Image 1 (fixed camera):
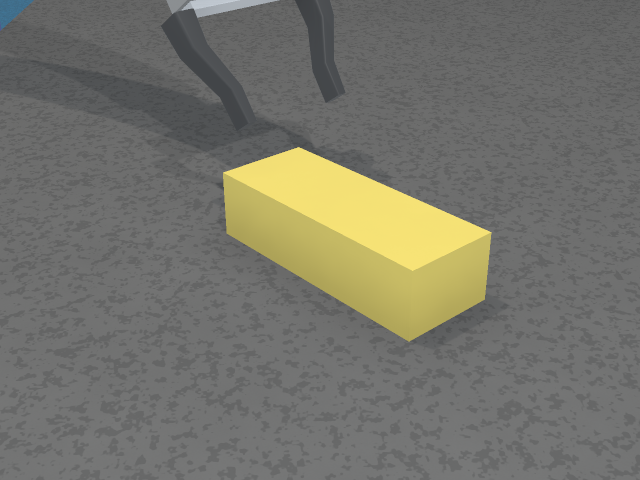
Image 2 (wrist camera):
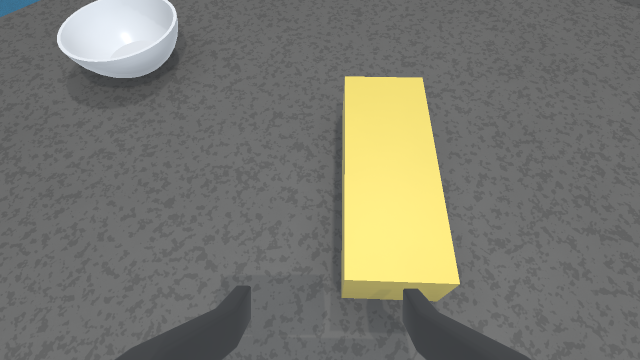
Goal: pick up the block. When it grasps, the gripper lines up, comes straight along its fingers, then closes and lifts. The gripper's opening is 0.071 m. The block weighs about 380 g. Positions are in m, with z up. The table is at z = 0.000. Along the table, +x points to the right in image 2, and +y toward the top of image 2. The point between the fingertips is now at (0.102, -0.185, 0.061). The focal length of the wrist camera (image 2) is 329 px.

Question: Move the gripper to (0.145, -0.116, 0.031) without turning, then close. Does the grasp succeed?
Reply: Yes

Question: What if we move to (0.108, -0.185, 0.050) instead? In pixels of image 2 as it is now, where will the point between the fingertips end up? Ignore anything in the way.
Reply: (337, 309)
